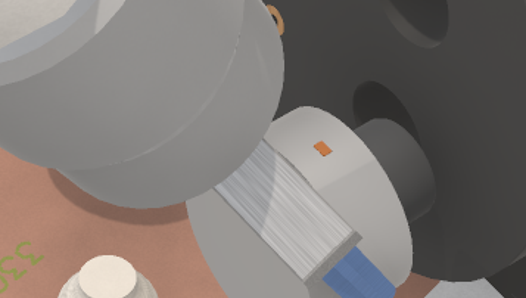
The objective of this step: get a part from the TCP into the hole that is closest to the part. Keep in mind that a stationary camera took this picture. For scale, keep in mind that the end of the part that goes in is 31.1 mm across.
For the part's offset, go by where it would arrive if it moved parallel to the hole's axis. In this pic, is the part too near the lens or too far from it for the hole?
Too near

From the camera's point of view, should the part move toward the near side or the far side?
Toward the far side.

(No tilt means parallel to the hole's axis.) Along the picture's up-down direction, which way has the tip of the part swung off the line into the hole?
Upward

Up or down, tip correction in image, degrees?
Down 2°

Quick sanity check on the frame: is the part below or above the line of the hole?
Below
